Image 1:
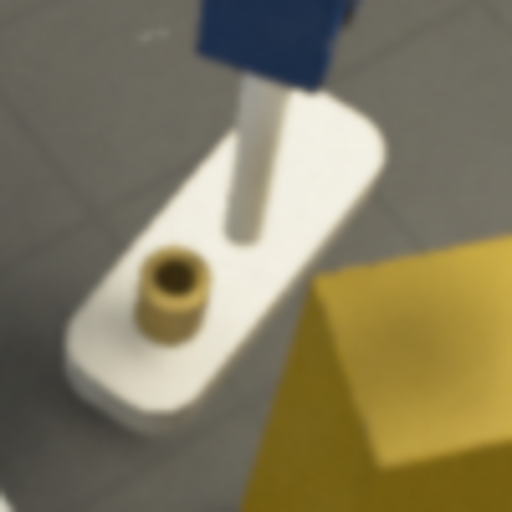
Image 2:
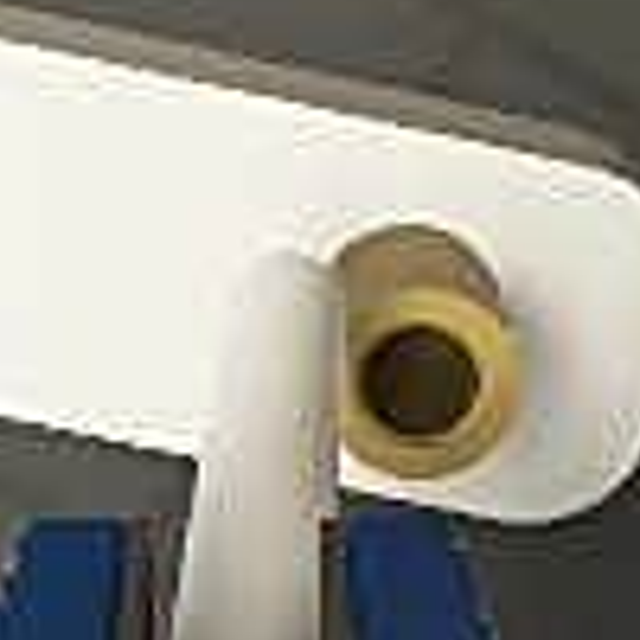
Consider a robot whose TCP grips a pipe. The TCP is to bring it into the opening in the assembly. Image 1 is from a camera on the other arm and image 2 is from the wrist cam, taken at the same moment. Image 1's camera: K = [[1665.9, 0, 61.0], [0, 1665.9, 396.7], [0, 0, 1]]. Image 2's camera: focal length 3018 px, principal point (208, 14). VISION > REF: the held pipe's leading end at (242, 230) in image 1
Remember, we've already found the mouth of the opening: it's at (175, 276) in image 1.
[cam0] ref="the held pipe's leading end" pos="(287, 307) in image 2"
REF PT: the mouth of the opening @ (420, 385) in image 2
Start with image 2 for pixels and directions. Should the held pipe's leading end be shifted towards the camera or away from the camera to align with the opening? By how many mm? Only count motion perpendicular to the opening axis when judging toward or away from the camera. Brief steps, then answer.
Image 2: tip at (287, 307), opening at (420, 385)
Image 1: tip at (242, 230), opening at (175, 276)
Let g be the gap along the axis, d the offset away from image 2's camera, and s the offset to the right in image 2
s ≈ -8.3 mm
In image 2 it looks -6.5 mm out along the axis: 0.36 g + 0.93 d + 0.05 s = -6.5
In image 1 it looks 10.3 mm out along the axis: 0.51 g + 0.11 d - 0.86 s = 10.3
Solving: g = 8.3 mm, d = -9.8 mm
So: Away, 9.8 mm
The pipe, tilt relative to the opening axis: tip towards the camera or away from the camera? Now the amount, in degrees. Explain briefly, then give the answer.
Tip at (287, 307)
30 mm back along its center line: (265, 501)
If it were straight, that would be at (298, 482)
The difference has a component of 16.0 px away from the camera
At about 16.54 px/mm, that's 16.0 / 16.54 = 1.0 mm
Its back end leans asin(1.0 / 30) = 2° that way, so its tip points towards the camera
So: Towards, 2°
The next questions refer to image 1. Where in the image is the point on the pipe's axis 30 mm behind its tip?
(261, 125)
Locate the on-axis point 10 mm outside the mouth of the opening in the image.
(180, 249)
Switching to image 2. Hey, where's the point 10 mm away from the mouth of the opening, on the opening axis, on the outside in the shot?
(429, 438)
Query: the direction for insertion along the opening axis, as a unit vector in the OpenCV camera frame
[0.01, -0.23, 0.97]
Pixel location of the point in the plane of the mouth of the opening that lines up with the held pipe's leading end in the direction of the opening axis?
(285, 267)
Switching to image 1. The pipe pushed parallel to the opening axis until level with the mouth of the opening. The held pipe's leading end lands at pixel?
(237, 254)
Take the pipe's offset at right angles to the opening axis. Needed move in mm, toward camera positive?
7.3 mm
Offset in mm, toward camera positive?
-7.3 mm
